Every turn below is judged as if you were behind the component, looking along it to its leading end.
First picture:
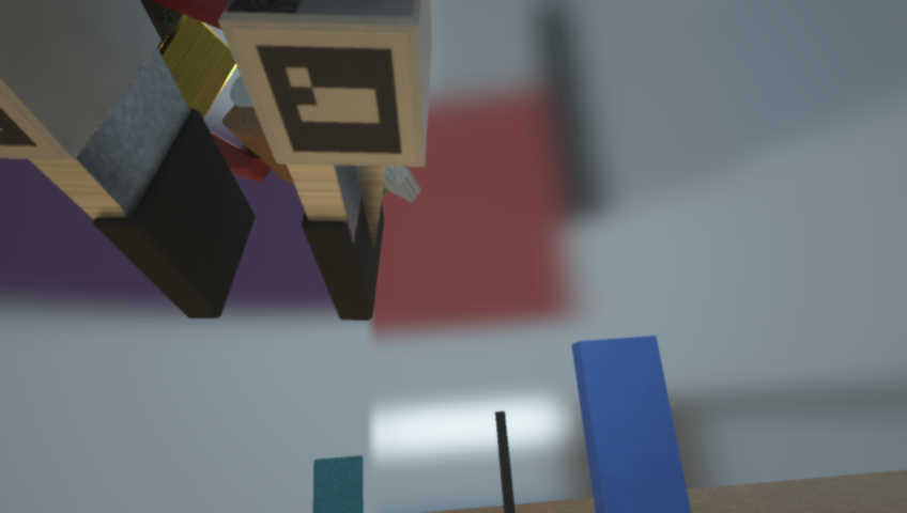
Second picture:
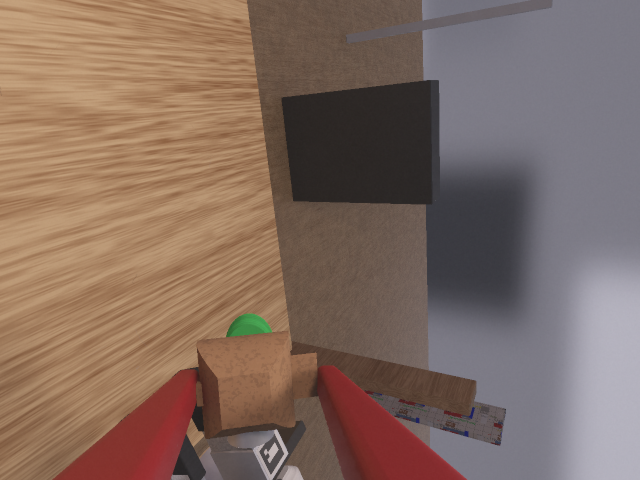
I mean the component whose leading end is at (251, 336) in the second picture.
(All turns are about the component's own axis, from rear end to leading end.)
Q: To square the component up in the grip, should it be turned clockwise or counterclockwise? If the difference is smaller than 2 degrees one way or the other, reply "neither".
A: clockwise
